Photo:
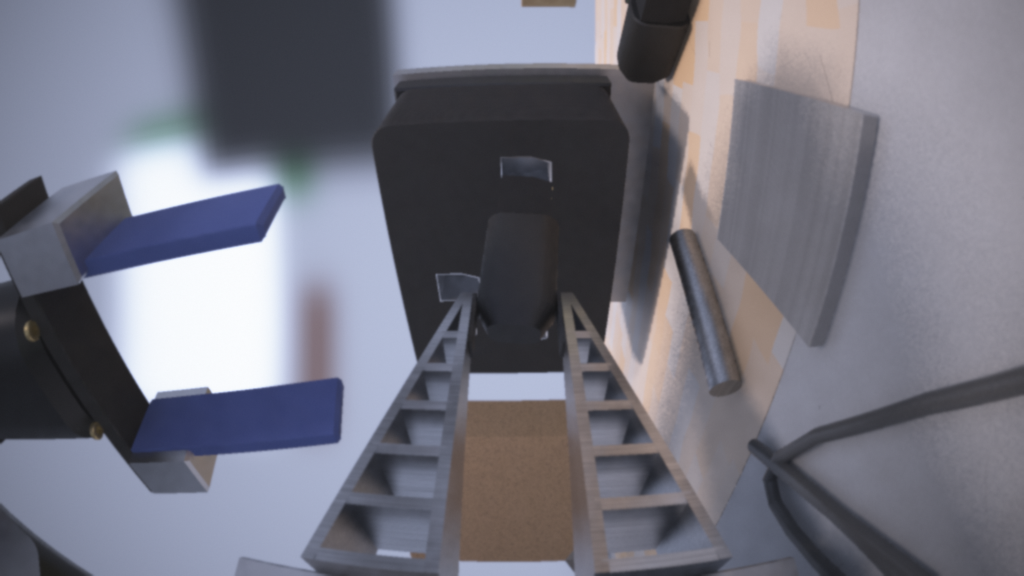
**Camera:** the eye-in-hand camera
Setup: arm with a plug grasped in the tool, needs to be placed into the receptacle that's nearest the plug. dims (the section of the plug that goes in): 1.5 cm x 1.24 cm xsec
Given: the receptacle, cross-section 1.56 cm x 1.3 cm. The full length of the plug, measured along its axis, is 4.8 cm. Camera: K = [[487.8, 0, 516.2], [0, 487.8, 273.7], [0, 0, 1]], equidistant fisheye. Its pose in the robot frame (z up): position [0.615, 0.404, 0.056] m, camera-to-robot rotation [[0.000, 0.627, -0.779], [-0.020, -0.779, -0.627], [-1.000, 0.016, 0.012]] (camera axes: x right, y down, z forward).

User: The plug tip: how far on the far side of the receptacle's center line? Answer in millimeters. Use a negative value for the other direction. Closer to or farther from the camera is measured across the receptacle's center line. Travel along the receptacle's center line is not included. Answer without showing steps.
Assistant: -1.1
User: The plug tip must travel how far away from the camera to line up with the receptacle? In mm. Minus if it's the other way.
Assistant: 1.1
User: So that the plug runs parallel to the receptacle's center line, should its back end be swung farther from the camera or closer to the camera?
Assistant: Closer
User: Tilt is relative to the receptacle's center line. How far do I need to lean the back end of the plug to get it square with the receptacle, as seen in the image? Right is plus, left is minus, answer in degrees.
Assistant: 5°
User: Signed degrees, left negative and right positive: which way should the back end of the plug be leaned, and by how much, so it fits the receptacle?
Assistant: +5°
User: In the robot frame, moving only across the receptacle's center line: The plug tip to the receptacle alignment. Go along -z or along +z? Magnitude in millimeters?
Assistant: 0.0 mm
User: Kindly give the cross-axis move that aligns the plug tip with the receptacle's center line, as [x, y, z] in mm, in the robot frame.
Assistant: [0.0, -1.1, 0.0]
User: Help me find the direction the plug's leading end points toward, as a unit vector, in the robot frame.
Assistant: [-0.95, 0.31, -0.09]
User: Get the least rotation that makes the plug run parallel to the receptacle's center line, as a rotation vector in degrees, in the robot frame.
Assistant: [0, 5, 18]
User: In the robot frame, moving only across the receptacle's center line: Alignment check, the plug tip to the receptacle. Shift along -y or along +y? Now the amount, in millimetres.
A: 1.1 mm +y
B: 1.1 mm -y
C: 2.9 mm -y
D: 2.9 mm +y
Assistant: B
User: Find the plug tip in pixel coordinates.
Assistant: (527, 190)
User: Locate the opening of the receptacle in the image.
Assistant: (526, 175)
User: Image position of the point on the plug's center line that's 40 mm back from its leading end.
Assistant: (516, 305)
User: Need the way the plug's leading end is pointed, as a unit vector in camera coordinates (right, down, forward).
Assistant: [0.08, -0.83, 0.55]
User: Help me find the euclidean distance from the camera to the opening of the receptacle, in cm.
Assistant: 15.9 cm
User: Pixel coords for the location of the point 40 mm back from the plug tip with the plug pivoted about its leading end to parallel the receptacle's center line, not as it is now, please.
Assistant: (530, 271)
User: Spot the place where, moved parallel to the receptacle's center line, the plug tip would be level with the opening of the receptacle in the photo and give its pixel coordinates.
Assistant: (526, 172)
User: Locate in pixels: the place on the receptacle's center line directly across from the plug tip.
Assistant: (526, 193)
